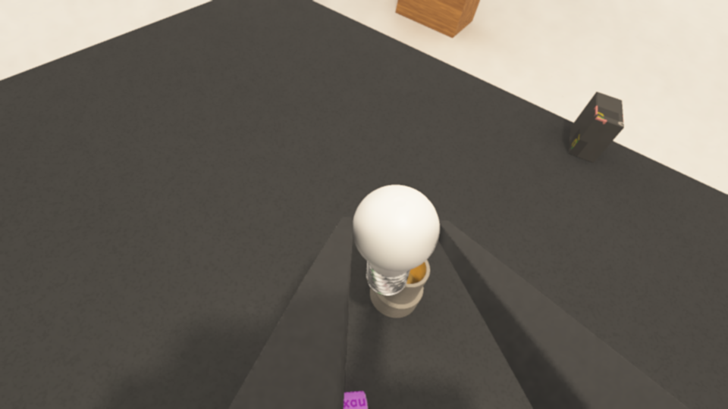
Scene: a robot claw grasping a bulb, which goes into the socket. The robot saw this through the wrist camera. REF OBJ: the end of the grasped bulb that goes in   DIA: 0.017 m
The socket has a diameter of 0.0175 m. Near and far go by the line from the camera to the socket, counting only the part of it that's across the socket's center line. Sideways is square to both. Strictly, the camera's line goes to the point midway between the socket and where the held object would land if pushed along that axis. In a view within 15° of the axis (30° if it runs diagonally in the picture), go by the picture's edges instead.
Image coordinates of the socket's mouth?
[407, 266]
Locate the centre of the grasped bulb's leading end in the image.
[386, 277]
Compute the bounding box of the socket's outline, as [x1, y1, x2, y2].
[388, 249, 426, 284]
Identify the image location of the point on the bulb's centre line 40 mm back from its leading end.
[397, 220]
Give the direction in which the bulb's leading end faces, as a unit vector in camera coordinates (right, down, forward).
[-0.03, 0.62, 0.79]
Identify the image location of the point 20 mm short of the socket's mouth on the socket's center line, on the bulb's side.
[419, 241]
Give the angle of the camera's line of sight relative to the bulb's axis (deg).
27.7°
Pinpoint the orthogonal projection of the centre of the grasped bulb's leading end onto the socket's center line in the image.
[412, 255]
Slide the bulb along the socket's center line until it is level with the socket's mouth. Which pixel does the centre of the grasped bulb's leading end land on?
[382, 287]
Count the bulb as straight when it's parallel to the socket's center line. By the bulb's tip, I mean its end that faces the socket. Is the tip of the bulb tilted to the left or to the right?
The tip is tilted to the right.
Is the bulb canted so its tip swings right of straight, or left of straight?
Right
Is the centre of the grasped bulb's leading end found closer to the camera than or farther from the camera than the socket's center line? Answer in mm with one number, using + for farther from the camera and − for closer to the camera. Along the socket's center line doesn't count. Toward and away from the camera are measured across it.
-15
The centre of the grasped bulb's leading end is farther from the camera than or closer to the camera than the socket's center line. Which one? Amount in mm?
Closer, 15 mm
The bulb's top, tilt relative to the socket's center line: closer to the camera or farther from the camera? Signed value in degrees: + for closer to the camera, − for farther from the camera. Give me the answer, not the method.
3.4
